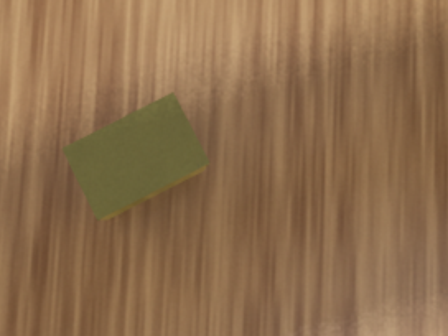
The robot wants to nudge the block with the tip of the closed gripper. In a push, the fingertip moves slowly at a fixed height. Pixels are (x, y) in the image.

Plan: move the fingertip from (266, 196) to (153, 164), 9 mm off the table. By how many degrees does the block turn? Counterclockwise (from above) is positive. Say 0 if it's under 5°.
27
